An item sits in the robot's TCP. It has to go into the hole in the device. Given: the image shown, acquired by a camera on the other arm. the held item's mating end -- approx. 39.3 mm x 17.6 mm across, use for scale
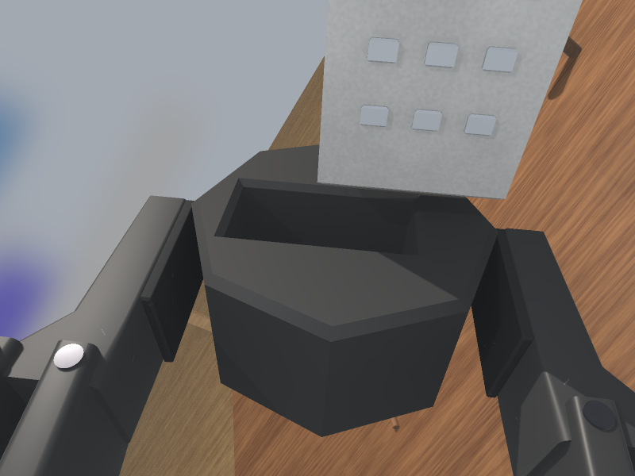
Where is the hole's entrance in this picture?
(324, 213)
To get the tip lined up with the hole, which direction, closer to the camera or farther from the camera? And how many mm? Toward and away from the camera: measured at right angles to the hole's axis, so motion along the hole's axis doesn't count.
Closer, 8.5 mm
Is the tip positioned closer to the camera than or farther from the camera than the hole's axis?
Farther
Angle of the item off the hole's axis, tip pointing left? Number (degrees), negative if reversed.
1
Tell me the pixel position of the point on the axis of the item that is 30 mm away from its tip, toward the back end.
(436, 32)
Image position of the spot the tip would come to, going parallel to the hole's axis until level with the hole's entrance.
(401, 201)
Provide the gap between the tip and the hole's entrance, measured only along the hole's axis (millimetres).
8.2 mm
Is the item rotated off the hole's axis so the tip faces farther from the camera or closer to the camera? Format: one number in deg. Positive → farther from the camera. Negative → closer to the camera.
1
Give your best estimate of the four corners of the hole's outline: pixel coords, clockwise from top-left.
(243, 181), (414, 196), (419, 251), (222, 232)
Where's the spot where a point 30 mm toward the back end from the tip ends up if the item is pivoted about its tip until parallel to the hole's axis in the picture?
(434, 31)
